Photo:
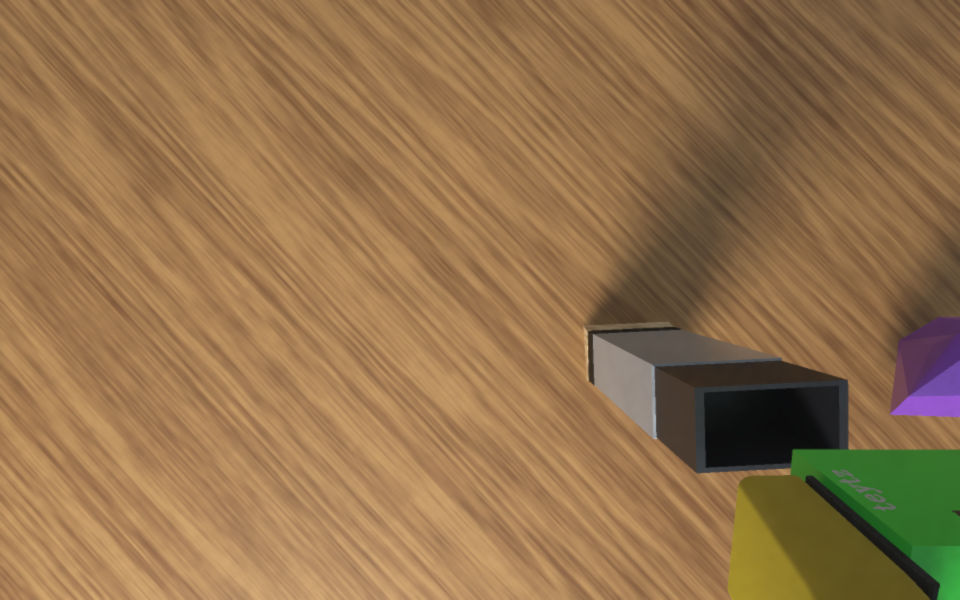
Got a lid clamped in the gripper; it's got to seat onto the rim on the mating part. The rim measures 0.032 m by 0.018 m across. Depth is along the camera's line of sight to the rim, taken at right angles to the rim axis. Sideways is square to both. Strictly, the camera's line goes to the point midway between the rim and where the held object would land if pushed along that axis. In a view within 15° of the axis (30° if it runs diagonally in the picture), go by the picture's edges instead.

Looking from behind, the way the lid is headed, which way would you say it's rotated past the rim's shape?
Clockwise.
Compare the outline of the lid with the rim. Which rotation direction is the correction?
Counterclockwise
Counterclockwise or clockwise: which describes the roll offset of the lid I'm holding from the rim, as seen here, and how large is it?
Clockwise, 2°.
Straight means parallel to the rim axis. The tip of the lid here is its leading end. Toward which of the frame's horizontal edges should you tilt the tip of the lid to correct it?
Toward the bottom edge
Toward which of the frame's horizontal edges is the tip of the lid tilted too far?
Toward the top edge
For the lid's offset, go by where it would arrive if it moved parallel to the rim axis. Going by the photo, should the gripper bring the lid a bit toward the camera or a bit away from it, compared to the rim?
A bit toward the camera, 5.5 mm.
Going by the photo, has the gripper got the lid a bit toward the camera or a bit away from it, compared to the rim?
A bit away from the camera, 5.5 mm.
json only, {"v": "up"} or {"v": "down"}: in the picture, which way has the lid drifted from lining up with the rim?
{"v": "down"}
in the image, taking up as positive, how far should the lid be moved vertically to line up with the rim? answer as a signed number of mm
+2.8 mm
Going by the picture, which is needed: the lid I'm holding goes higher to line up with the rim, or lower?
higher
